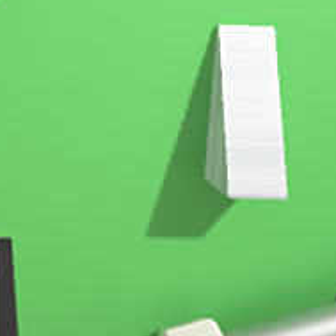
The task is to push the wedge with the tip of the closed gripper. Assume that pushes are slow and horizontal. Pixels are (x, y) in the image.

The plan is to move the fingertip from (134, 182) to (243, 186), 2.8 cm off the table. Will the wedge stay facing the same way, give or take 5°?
No
